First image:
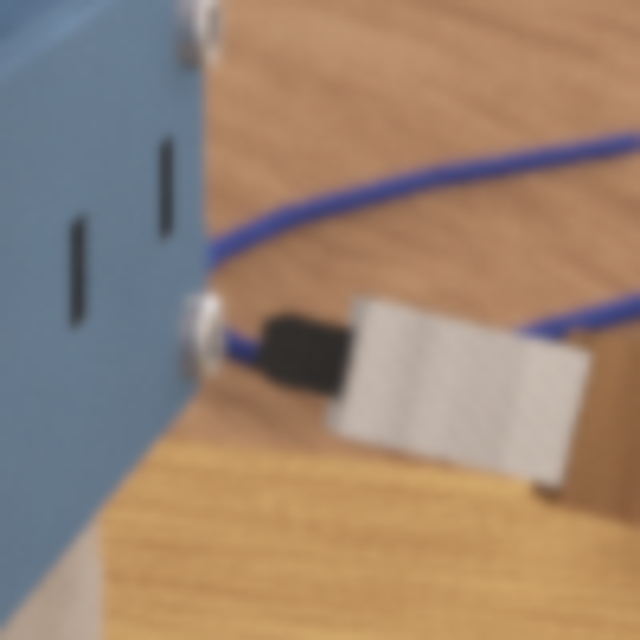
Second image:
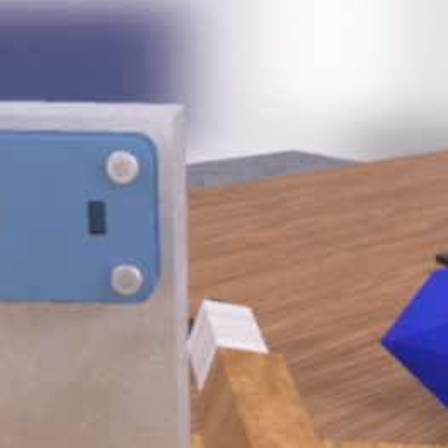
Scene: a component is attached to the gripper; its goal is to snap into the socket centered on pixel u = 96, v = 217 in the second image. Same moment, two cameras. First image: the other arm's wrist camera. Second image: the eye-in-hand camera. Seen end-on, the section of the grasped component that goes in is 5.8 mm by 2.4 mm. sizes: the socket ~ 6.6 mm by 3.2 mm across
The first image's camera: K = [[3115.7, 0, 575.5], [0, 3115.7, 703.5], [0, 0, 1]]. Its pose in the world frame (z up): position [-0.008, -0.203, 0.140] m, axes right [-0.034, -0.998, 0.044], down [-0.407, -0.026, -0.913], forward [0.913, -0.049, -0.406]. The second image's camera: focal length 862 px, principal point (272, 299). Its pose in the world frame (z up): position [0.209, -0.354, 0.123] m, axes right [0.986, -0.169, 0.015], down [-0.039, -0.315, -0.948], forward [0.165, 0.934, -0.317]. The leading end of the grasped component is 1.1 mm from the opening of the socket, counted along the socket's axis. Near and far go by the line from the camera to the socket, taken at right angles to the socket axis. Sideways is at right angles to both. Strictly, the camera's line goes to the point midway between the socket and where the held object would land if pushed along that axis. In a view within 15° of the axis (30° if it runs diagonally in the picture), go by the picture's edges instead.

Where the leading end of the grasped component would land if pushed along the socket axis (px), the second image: (211, 305)
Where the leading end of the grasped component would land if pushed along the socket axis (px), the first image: (245, 341)
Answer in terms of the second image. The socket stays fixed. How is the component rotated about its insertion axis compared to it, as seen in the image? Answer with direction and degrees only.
clockwise 17.4 degrees
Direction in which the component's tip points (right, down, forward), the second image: [-0.25, -0.53, 0.81]
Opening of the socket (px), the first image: (167, 189)
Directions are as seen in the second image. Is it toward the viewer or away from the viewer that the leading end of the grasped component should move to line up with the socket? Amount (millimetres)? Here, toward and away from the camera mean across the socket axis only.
Toward, 6 mm
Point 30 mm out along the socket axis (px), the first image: (597, 224)
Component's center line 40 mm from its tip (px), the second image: (256, 437)
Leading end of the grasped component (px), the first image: (259, 343)
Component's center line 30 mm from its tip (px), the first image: (624, 430)
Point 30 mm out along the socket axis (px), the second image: (60, 259)
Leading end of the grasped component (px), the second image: (211, 307)
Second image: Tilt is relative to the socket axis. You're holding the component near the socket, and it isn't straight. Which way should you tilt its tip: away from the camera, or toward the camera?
away
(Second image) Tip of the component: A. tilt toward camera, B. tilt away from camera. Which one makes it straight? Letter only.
B
